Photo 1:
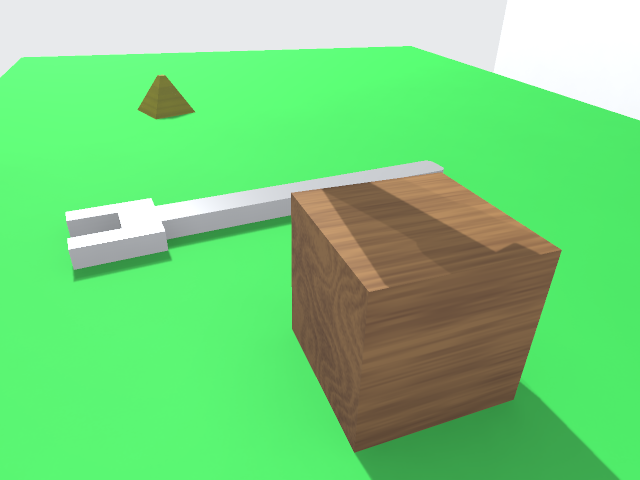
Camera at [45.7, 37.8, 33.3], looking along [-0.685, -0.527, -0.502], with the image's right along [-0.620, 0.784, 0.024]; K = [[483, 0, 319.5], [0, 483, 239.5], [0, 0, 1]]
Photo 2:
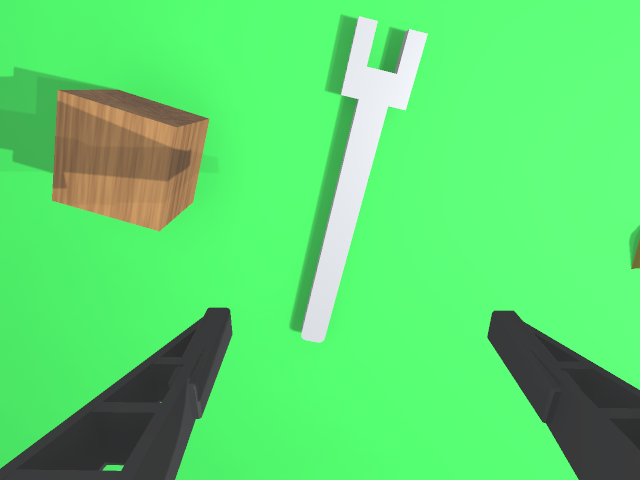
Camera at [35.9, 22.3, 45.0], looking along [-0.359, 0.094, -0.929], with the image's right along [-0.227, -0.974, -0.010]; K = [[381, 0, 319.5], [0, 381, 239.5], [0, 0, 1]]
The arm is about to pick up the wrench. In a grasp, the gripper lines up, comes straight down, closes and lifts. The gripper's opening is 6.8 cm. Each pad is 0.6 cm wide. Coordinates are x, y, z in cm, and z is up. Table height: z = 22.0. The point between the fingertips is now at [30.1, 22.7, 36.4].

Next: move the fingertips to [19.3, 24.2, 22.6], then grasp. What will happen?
A finger catches its edge, and pushes it aside.

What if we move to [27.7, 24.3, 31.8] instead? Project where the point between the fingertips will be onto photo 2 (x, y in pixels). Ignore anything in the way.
[320, 313]

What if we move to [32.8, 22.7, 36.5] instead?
[338, 230]
